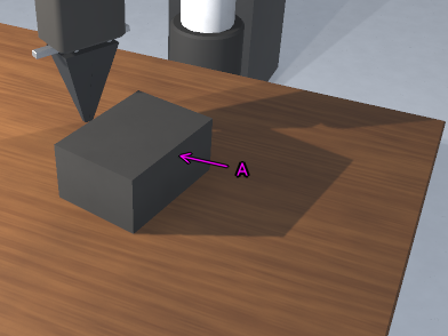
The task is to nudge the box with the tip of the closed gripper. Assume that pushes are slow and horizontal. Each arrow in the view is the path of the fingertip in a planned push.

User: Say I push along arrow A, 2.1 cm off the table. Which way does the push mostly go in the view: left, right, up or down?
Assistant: left

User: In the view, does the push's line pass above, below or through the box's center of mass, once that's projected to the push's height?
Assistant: Above it

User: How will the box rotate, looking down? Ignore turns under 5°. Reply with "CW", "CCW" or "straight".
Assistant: CCW
